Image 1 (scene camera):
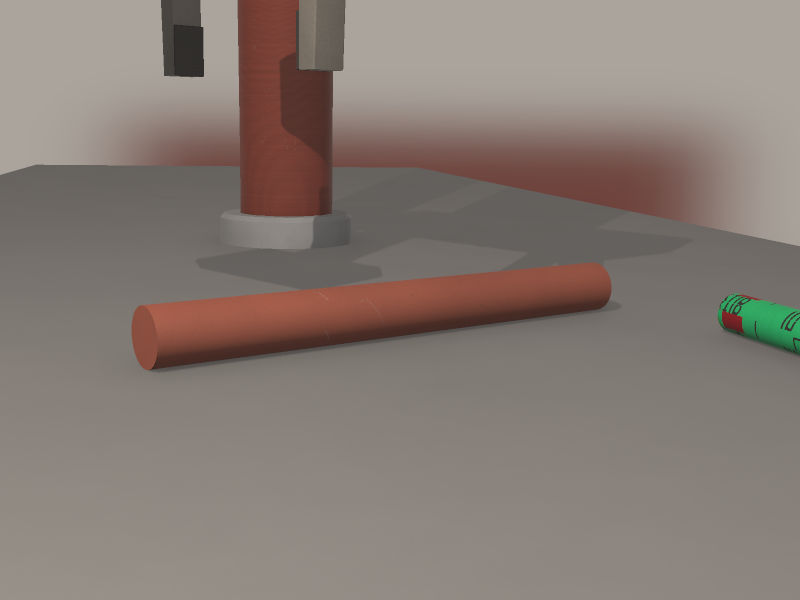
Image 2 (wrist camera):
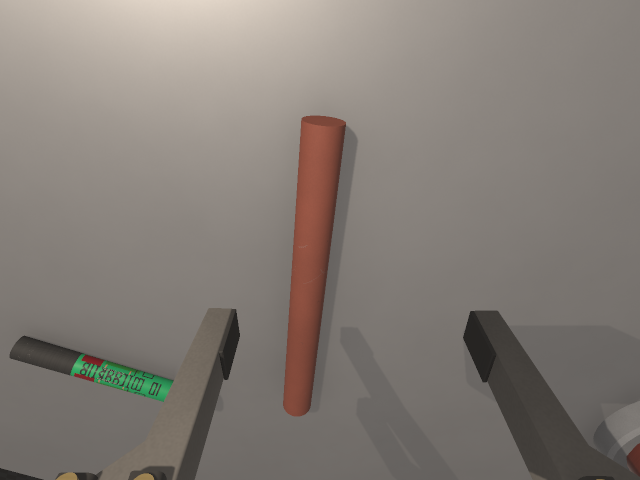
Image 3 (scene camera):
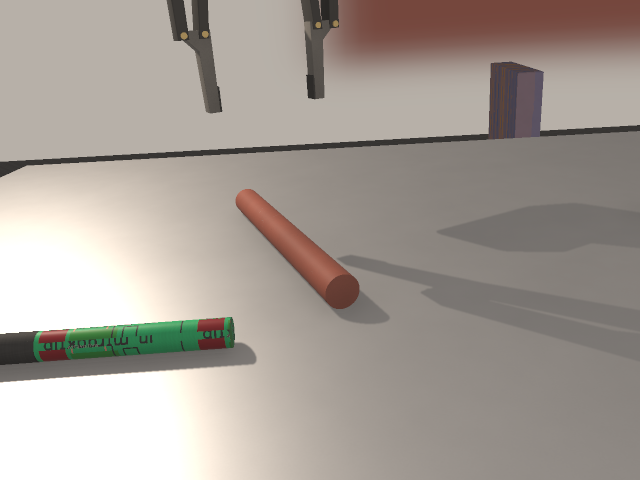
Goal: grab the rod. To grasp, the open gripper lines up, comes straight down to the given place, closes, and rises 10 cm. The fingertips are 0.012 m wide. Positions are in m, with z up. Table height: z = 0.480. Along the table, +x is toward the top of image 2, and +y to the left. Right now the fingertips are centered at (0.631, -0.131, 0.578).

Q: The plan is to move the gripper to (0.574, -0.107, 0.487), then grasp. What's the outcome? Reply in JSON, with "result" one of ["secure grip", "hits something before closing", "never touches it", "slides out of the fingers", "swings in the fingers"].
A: {"result": "secure grip"}

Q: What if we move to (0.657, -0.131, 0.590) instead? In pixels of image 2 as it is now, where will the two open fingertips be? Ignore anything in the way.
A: (218, 280) and (500, 283)

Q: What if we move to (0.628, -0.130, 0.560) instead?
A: (245, 295) and (444, 296)

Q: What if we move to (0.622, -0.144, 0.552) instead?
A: (285, 294) and (472, 295)

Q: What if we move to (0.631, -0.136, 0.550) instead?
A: (264, 274) and (454, 275)
